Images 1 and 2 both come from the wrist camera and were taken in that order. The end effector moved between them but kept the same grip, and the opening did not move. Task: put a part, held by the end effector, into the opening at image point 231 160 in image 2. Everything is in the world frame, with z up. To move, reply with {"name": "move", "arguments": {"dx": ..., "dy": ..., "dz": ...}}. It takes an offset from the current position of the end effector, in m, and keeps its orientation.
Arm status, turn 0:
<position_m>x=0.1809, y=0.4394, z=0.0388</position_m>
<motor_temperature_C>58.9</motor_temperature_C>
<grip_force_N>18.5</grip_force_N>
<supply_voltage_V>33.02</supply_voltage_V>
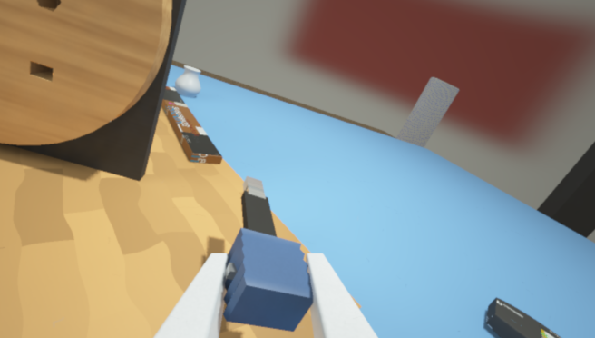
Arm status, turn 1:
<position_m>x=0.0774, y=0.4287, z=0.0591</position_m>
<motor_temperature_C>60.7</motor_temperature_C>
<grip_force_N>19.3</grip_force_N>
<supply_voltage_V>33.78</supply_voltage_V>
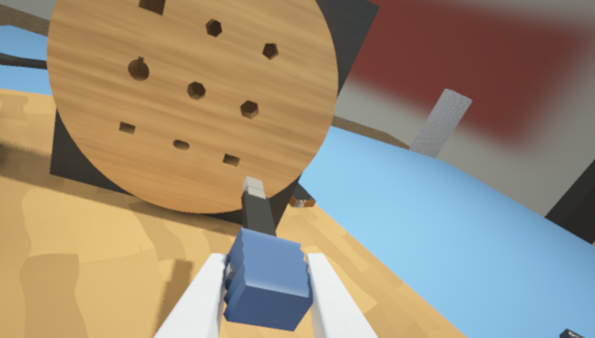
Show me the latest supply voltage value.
33.78 V

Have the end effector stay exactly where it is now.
{"name": "move", "arguments": {"dx": 0.0000, "dy": 0.0000, "dz": 0.0000}}
